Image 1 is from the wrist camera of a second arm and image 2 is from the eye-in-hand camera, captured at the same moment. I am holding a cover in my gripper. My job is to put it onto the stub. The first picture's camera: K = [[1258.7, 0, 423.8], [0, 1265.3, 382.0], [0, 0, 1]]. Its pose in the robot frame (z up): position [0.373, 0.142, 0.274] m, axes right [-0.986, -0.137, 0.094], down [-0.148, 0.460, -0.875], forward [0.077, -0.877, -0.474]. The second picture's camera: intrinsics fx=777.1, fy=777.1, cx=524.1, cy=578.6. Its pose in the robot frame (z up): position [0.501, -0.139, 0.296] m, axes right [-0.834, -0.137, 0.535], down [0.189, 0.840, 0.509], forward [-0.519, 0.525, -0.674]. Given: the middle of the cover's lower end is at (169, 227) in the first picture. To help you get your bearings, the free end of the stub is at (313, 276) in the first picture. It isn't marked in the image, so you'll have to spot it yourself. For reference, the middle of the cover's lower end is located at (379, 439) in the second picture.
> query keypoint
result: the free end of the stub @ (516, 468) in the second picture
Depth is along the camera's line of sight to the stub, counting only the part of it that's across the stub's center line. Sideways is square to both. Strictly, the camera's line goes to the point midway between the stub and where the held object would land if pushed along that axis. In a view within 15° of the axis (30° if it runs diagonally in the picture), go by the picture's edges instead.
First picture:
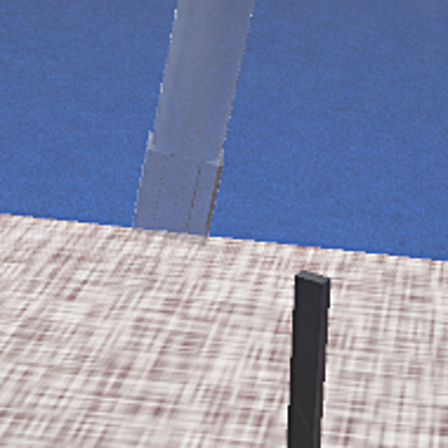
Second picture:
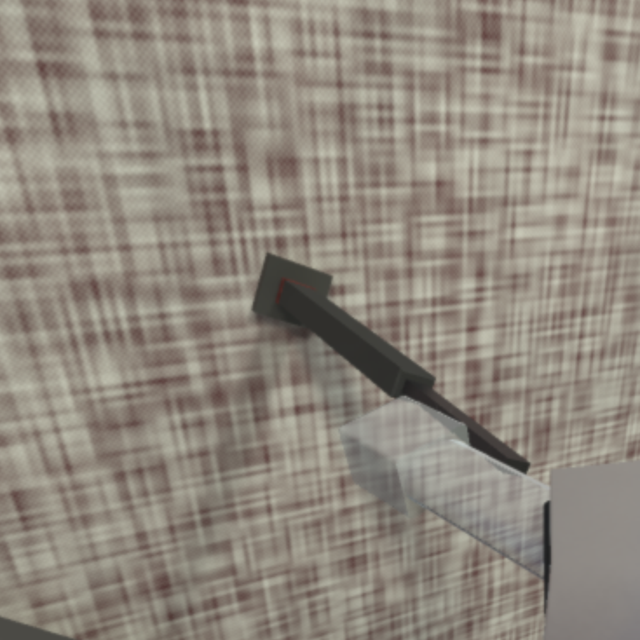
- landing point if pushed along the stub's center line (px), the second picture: (375, 436)

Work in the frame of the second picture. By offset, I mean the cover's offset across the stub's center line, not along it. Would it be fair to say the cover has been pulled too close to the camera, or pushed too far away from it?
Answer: pulled

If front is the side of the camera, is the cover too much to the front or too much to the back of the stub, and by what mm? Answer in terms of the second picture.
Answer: Too much to the front, 31 mm.
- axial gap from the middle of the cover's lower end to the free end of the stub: 1 mm
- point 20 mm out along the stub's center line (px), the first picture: (318, 176)
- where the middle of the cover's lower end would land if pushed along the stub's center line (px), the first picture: (169, 234)

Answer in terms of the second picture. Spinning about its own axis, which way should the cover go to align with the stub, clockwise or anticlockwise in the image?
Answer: It should go clockwise.

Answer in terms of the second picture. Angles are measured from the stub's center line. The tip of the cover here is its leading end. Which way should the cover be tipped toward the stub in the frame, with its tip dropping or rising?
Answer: rising

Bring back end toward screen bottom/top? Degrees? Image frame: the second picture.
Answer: Toward screen bottom, 9°

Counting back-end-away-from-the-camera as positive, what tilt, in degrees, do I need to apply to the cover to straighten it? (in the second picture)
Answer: -6 degrees

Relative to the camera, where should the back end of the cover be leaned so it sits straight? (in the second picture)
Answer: Toward the camera
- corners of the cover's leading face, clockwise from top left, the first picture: (134, 209), (206, 224), (205, 246), (131, 231)
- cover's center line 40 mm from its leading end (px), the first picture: (210, 30)
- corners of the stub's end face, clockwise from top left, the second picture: (508, 458), (531, 463), (525, 477), (502, 472)

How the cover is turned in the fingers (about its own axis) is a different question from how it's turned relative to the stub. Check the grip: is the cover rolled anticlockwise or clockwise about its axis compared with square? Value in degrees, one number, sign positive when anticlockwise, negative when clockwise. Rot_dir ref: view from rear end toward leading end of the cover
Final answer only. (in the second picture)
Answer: -3

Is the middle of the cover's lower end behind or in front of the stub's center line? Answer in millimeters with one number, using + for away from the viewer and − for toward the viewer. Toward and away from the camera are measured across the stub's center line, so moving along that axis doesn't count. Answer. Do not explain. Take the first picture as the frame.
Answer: 18

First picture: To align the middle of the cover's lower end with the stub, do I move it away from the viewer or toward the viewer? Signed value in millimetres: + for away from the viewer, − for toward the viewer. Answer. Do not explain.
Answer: -18
